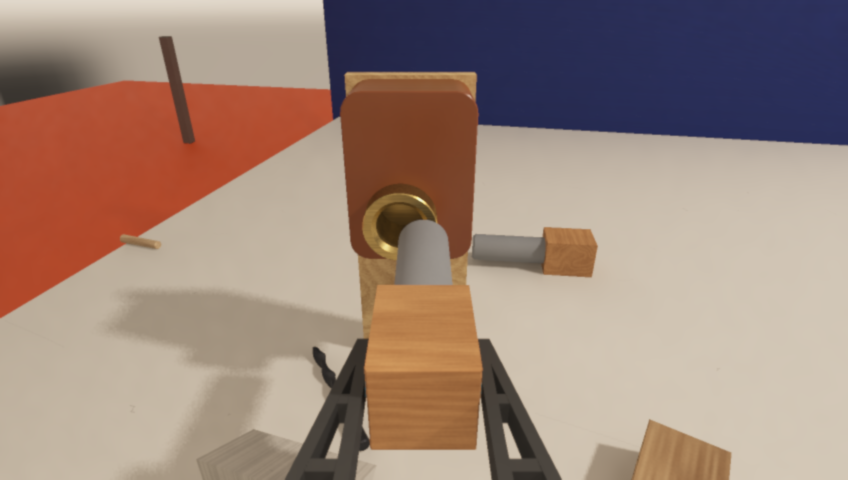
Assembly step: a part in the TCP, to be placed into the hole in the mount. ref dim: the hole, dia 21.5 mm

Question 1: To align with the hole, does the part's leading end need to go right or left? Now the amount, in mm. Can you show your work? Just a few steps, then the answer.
Leading end at (423, 240), hole at (399, 228)
Gap along the axis ≈ 7.1 mm
Pushed straight in, it lands at (423, 232)
Its miss has a component of 23.6 px right
Scale that way ≈ 2.28 px/mm
Offset = 23.6 / 2.28 = 10.4 mm
Answer: 10.4 mm left
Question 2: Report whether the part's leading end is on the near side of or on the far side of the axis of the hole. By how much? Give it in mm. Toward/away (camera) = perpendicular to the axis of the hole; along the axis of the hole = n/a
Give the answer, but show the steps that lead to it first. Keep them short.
Leading end at (423, 240), hole at (399, 228)
Gap along the axis ≈ 7.1 mm
Pushed straight in, it lands at (423, 232)
Its miss has a component of 2.7 px to the far side
Scale that way ≈ 2.04 px/mm
Offset = 2.7 / 2.04 = 1.3 mm
Answer: 1.3 mm to the far side
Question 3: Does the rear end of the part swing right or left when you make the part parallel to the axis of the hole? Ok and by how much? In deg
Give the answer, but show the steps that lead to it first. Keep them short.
Leading end at (423, 240)
50 mm back along its center line: (423, 309)
If it were straight, that would be at (423, 309)
The difference has a component of 0.0 px left
At about 3.0 px/mm, that's 0.0 / 3.0 = 0.0 mm
Its rear end leans asin(0.0 / 50) = 0° that way
Answer: 0°
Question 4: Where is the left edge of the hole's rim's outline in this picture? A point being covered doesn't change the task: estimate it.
(375, 227)
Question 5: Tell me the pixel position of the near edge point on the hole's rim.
(400, 206)
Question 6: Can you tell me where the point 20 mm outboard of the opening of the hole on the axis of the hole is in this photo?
(397, 250)
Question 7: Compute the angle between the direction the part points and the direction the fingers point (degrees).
0
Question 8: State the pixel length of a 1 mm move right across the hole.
2.3
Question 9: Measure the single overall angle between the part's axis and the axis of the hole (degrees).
0
